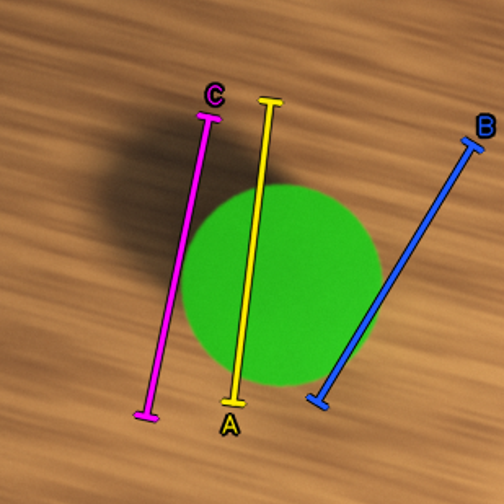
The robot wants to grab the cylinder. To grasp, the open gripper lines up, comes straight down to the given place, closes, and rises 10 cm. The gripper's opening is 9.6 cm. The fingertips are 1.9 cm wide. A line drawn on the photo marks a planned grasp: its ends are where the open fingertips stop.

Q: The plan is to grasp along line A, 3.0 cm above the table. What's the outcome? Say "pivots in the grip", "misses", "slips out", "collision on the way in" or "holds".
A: holds
